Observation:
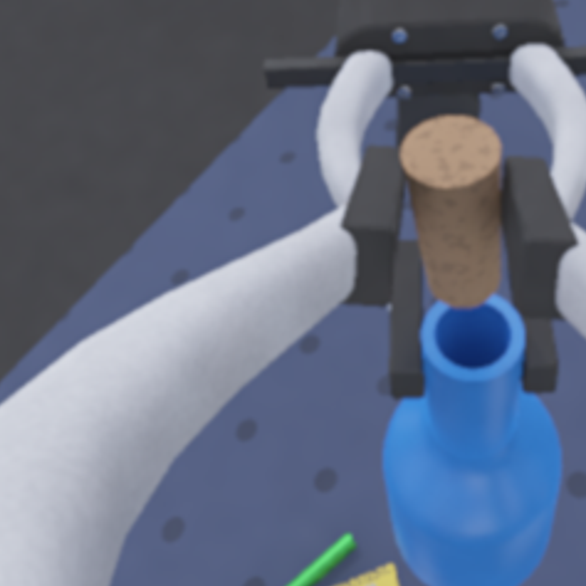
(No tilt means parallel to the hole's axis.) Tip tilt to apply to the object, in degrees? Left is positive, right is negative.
+3°
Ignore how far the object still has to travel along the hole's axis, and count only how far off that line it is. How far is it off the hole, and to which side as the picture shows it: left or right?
1.9 mm to the left
